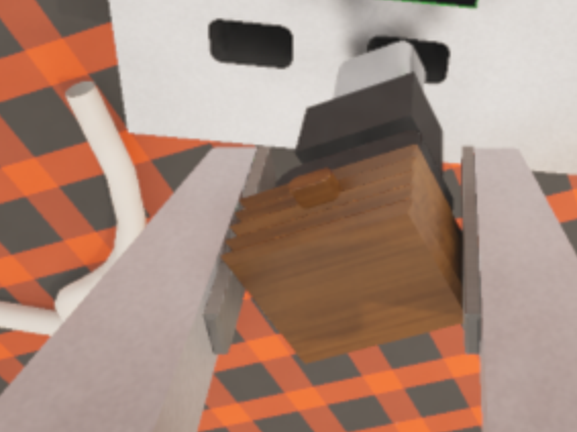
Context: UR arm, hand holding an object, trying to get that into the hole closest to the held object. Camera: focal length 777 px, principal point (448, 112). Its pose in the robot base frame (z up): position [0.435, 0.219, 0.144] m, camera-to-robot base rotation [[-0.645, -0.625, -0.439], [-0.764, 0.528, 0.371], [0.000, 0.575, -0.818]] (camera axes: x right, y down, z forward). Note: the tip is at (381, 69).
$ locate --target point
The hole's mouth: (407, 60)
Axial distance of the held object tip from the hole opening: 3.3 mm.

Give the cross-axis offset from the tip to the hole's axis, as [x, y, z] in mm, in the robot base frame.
[-2.8, -3.0, 0.0]

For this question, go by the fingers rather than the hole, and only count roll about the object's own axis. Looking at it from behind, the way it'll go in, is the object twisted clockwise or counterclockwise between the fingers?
counterclockwise

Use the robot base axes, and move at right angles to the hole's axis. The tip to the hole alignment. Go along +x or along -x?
-x

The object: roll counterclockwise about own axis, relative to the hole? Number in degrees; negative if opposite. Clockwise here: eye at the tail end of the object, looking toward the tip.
28

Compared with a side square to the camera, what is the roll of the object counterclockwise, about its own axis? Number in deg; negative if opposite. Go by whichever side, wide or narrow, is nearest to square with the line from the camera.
30

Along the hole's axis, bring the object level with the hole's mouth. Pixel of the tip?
(383, 59)

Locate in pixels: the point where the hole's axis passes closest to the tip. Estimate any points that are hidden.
(407, 71)

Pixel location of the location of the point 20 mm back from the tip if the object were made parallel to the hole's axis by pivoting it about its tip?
(372, 144)
